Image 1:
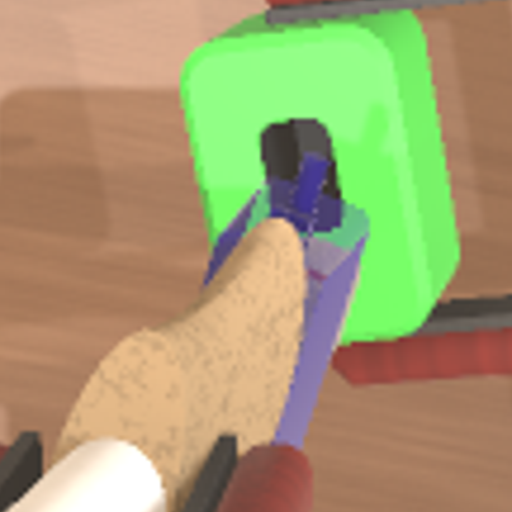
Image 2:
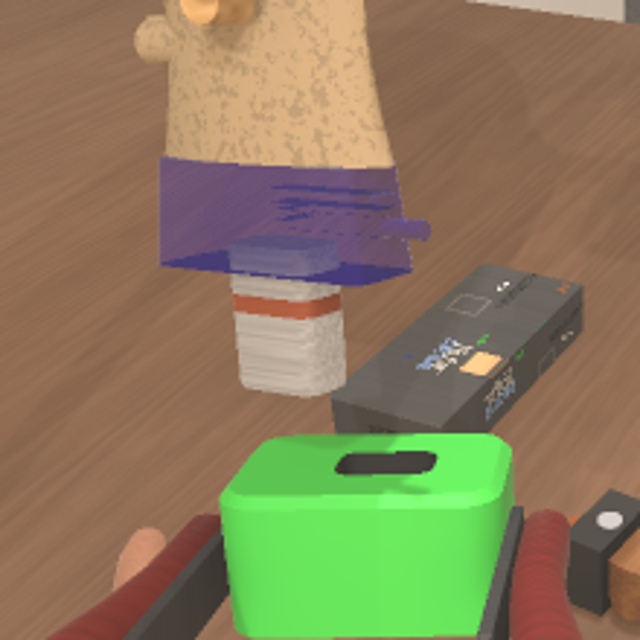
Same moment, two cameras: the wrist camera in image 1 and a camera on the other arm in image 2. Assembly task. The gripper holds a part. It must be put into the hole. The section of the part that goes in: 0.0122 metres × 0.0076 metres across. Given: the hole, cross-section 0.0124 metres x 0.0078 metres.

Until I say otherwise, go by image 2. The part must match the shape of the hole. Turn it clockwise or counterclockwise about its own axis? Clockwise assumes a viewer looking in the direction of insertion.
Counterclockwise

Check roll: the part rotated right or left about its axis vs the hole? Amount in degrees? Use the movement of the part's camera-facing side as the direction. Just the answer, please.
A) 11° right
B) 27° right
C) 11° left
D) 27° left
D

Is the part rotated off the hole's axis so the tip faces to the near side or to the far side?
Near side

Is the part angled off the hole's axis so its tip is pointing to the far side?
No

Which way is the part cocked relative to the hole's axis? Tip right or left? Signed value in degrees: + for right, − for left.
-1

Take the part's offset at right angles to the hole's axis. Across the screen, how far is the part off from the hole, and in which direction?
10.2 mm to the left

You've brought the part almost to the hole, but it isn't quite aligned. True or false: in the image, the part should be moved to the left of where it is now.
False

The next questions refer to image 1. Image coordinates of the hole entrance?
(301, 176)

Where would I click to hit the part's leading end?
(315, 295)

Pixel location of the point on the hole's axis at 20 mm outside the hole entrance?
(250, 226)

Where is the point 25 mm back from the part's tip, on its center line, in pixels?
(239, 377)

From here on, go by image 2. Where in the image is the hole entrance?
(386, 462)

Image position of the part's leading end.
(294, 384)

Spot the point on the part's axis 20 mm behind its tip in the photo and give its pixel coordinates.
(280, 220)

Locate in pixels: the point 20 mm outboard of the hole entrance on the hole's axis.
(375, 309)

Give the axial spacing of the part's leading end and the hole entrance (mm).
11.4

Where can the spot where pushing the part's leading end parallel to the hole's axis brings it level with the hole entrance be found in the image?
(302, 471)

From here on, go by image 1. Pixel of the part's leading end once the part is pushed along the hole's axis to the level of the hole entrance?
(341, 264)
